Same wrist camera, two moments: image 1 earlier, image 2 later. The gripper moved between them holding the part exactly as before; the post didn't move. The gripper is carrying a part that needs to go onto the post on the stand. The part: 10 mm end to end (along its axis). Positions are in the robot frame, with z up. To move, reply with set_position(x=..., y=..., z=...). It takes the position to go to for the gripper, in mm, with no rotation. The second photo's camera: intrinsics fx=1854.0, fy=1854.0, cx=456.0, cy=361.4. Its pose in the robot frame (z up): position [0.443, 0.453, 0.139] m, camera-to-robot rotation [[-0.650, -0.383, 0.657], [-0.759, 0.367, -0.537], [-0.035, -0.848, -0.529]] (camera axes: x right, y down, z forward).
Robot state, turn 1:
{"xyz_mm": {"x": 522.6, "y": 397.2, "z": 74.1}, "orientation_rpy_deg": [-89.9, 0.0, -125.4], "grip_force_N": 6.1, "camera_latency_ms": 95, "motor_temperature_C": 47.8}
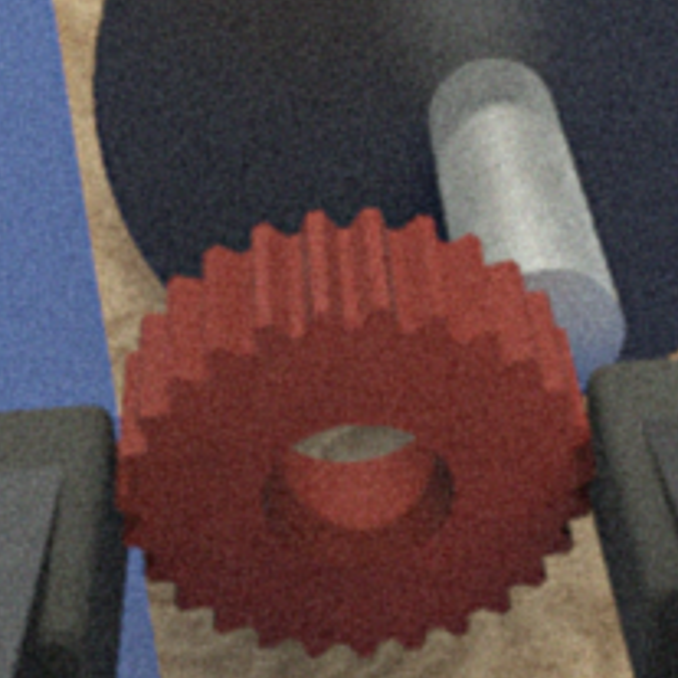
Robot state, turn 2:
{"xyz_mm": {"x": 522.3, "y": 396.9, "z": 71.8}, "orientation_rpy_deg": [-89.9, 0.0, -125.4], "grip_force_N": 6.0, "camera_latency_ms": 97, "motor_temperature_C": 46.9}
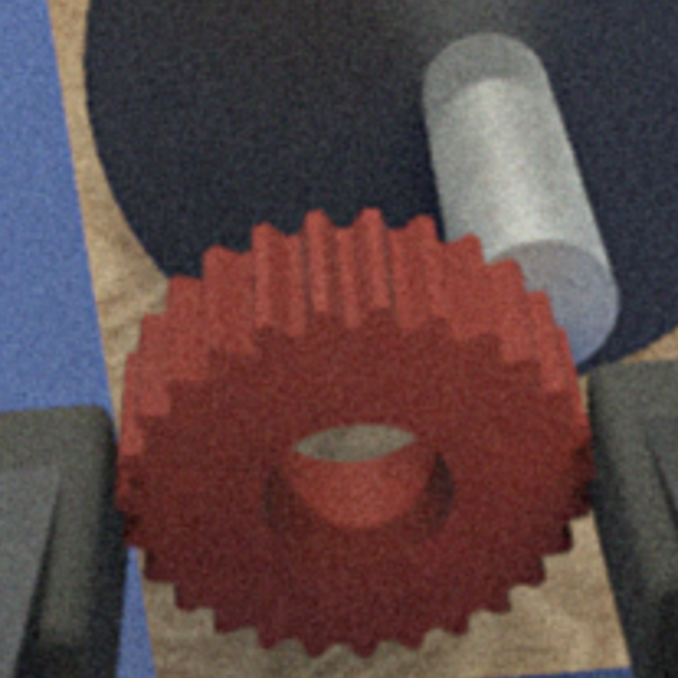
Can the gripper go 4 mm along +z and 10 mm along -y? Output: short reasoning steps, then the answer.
Now at {"x": 522.3, "y": 396.9, "z": 71.8}
Move by {"x": 0.0, "y": -10.0, "z": 4.0}
x: 522.3 + 0.0 = 522.3
y: 396.9 - 10.0 = 386.9
z: 71.8 + 4.0 = 75.8
=> set_position(x=522.3, y=386.9, z=75.8)
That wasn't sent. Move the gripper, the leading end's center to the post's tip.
set_position(x=520.7, y=381.3, z=72.7)
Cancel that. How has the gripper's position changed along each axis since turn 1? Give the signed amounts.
{"x": -0.3, "y": -0.3, "z": -2.3}
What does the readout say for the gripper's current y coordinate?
396.9 mm
